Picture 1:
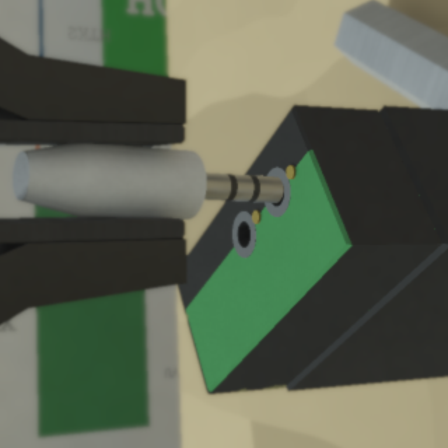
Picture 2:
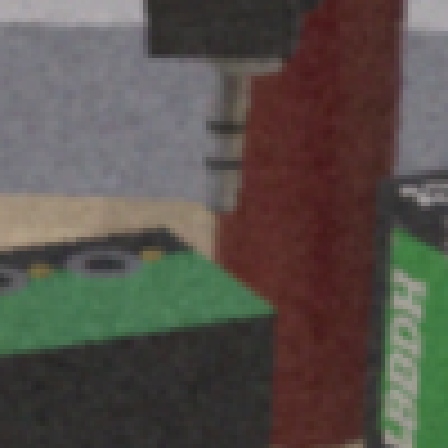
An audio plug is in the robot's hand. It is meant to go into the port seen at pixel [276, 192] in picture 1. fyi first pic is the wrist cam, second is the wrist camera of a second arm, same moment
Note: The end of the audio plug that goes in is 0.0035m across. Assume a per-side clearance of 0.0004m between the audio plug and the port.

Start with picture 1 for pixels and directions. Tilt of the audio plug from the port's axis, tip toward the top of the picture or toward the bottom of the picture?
down

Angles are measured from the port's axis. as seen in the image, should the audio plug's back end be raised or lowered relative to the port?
it should be lowered.

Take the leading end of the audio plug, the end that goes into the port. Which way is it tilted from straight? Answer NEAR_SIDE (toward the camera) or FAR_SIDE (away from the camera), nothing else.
FAR_SIDE

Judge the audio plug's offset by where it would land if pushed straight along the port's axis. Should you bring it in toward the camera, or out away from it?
Out away from it

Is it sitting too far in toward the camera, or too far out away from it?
Too far in toward the camera
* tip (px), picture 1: (278, 190)
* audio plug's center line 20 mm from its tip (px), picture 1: (146, 182)
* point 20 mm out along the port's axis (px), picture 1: (153, 190)
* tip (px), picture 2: (217, 208)
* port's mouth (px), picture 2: (104, 264)
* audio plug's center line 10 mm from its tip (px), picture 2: (228, 104)
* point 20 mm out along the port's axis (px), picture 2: (105, 61)
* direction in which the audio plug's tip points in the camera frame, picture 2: [-0.05, 0.94, 0.35]
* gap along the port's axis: 6.4 mm
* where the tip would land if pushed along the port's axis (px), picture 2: (215, 272)
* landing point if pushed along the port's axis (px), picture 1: (319, 190)

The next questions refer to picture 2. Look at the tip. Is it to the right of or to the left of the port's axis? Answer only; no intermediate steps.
right
